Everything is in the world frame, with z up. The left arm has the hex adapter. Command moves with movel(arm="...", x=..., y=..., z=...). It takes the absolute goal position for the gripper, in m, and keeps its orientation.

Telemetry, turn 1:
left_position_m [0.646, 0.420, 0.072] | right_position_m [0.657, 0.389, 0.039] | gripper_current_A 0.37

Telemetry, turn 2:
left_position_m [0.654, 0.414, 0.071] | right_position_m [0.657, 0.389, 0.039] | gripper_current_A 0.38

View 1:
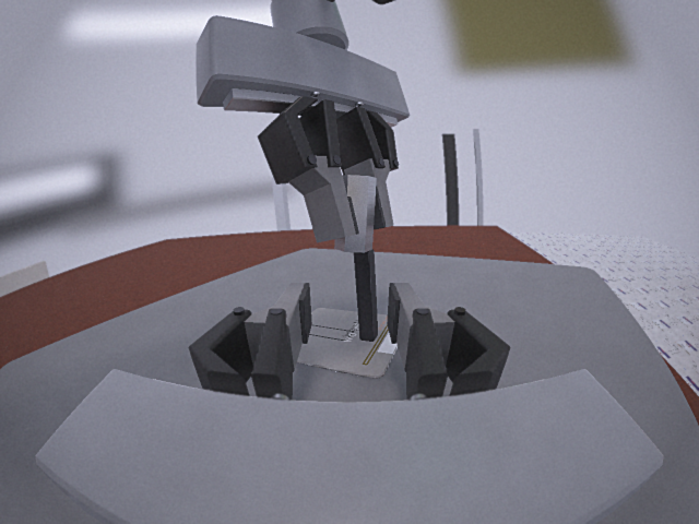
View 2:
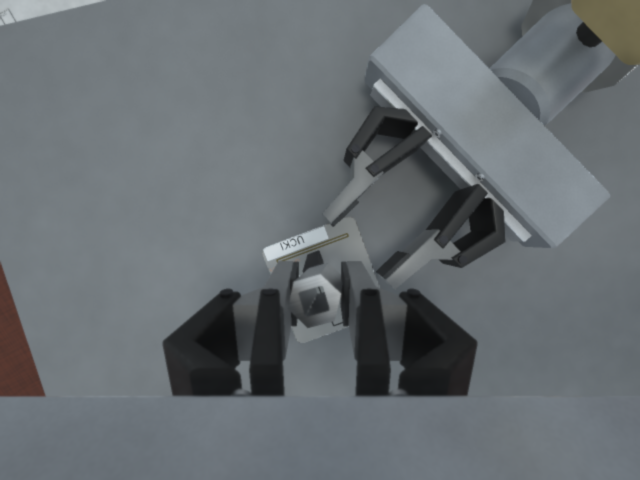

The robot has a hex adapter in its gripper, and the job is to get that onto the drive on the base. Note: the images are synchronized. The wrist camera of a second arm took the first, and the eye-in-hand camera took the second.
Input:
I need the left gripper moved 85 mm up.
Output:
movel(arm="left", x=0.654, y=0.414, z=0.156)
